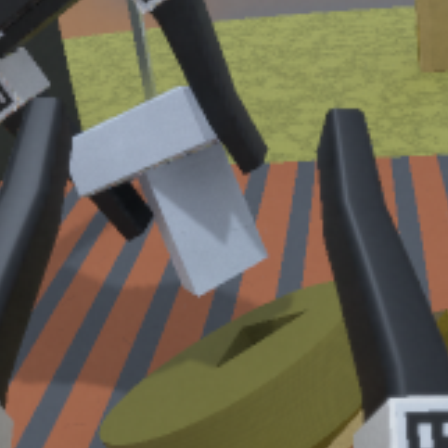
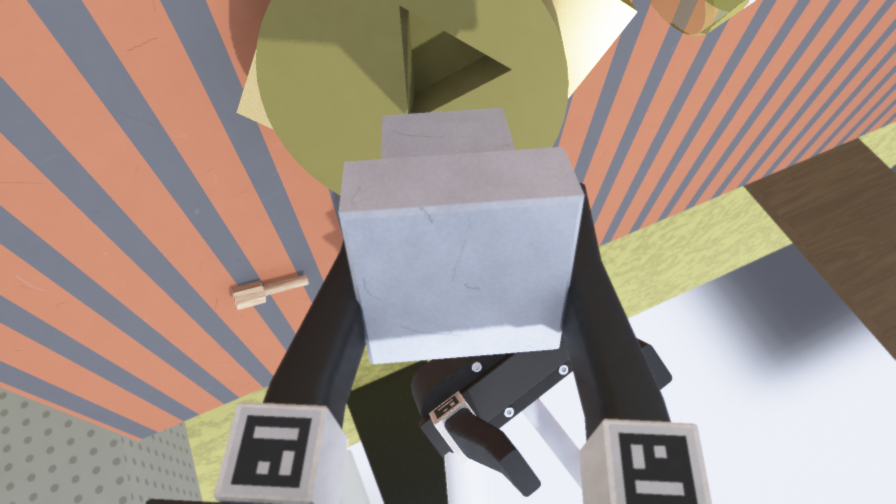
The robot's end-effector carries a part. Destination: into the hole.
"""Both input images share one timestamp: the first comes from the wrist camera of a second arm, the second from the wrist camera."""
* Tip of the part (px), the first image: (216, 279)
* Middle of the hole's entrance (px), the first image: (255, 335)
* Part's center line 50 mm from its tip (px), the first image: (159, 143)
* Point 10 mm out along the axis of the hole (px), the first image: (241, 312)
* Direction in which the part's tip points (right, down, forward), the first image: [0.39, 0.92, 0.02]
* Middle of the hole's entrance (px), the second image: (440, 69)
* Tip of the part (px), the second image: (443, 142)
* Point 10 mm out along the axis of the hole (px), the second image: (437, 84)
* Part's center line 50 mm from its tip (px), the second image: (459, 255)
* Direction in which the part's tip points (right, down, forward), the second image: [-0.08, -0.67, 0.74]
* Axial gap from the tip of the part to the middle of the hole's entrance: 26.0 mm
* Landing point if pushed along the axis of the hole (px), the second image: (448, 97)
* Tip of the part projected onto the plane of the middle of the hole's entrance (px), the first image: (254, 343)
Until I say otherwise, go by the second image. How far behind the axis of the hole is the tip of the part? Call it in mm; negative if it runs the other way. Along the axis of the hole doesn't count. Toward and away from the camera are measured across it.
9.5
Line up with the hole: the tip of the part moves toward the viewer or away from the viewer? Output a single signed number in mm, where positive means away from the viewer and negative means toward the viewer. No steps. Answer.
-9.5
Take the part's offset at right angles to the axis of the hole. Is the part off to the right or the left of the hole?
It's off to the right.
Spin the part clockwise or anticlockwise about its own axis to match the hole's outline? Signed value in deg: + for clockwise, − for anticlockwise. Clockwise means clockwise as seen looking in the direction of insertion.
30.6
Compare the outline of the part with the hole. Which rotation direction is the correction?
Clockwise
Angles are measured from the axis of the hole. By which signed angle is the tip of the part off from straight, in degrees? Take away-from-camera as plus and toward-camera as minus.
+3.7°
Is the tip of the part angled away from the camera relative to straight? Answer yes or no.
yes
